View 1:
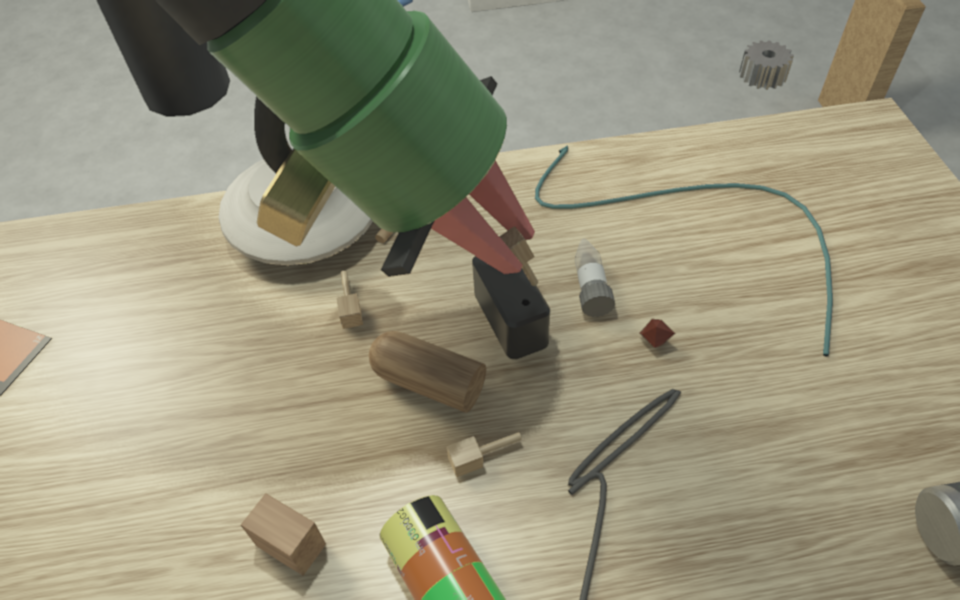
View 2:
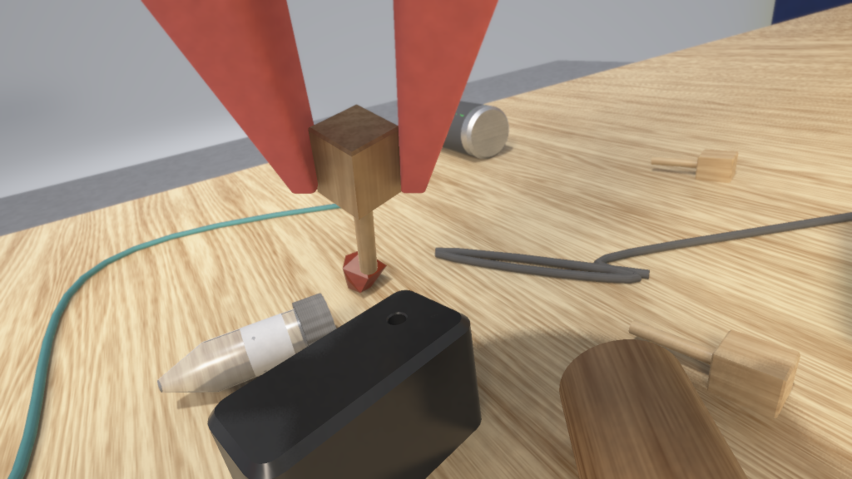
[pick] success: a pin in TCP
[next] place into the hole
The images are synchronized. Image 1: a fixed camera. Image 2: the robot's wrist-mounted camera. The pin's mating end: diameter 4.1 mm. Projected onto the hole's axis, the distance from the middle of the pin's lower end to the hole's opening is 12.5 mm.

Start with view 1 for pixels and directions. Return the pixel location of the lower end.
(534, 282)
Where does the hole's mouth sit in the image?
(525, 302)
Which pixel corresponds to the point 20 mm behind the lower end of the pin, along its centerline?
(521, 259)
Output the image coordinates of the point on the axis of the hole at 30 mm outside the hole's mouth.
(526, 265)
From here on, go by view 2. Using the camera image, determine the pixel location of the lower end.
(368, 268)
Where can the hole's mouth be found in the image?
(396, 318)
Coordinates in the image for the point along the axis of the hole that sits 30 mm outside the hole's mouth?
(373, 200)
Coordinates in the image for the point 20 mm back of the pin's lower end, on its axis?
(361, 201)
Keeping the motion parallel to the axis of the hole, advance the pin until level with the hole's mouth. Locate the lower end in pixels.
(378, 312)
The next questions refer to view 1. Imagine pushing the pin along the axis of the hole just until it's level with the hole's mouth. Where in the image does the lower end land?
(534, 297)
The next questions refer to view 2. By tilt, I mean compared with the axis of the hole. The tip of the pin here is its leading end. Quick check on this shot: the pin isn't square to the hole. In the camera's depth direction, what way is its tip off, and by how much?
Away from the camera, 20°
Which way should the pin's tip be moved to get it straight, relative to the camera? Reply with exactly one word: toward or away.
toward
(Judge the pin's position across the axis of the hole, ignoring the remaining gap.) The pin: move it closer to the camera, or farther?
Closer
